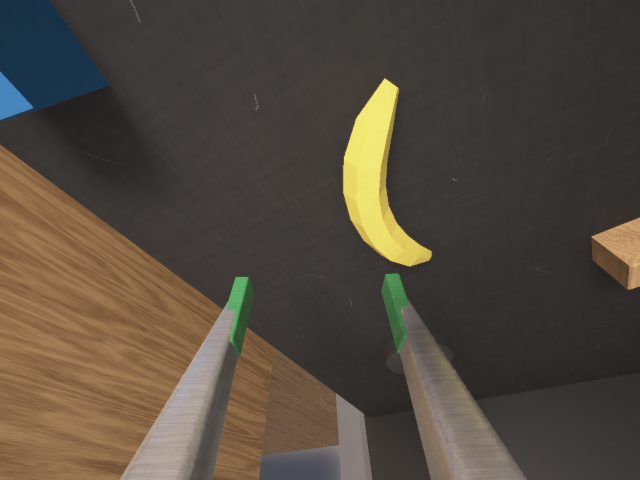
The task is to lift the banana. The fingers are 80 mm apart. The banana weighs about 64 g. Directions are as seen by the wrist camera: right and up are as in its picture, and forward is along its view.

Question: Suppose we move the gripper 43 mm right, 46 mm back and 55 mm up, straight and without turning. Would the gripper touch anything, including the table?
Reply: No.

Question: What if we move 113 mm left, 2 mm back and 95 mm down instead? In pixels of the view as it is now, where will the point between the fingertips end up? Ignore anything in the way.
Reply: [130, 442]

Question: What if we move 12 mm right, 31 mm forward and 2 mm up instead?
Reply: [334, 274]

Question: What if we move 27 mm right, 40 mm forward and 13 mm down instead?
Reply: [353, 292]

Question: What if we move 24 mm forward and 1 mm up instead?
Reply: [317, 277]

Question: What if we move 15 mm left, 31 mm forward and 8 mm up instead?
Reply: [297, 265]

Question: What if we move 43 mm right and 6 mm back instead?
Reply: [391, 285]

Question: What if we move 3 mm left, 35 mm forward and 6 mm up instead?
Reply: [314, 268]

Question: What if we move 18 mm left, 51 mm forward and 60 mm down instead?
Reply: [296, 347]
